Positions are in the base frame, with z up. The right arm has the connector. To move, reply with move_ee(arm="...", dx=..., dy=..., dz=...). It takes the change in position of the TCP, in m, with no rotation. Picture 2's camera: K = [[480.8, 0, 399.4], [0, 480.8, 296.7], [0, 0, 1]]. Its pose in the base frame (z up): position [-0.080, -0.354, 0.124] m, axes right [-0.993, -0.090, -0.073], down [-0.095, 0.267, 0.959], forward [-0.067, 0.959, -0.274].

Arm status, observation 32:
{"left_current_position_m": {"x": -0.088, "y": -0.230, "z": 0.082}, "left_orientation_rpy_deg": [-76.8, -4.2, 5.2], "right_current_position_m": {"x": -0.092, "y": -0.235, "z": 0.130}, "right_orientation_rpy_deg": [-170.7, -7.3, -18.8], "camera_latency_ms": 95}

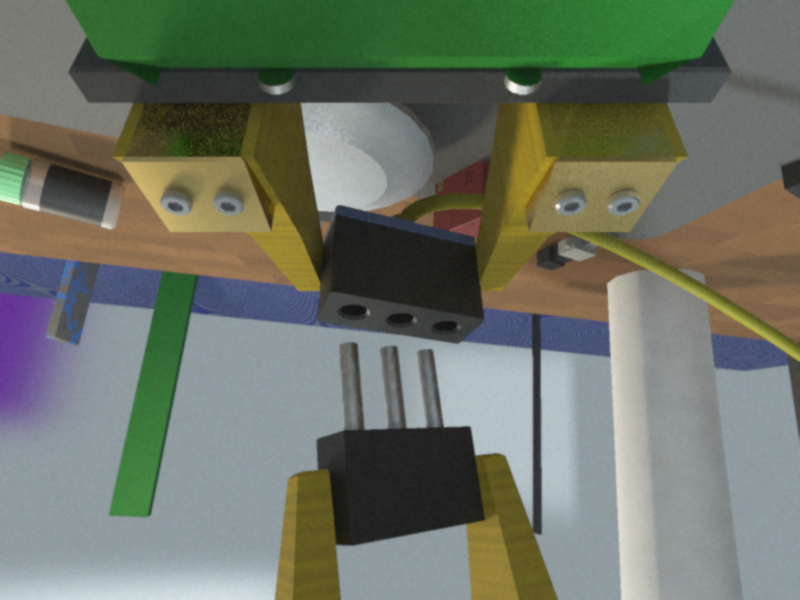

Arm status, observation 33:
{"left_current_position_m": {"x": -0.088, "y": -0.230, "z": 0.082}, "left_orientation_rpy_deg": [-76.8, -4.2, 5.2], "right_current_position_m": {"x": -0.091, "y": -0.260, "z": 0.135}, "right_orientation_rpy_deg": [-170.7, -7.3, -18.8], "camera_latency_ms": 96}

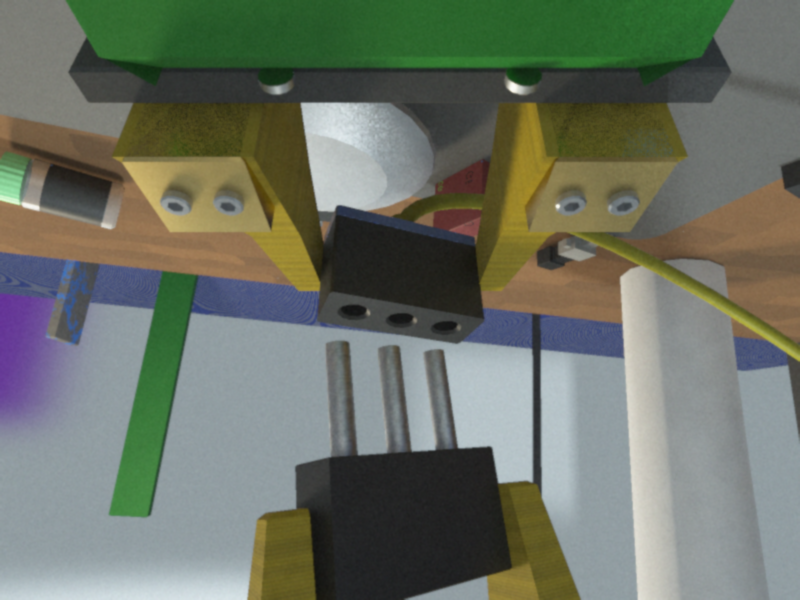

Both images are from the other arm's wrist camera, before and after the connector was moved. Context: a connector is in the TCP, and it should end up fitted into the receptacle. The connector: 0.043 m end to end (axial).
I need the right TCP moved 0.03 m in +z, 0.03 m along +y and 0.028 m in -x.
move_ee(arm="right", dx=-0.028, dy=0.030, dz=0.030)
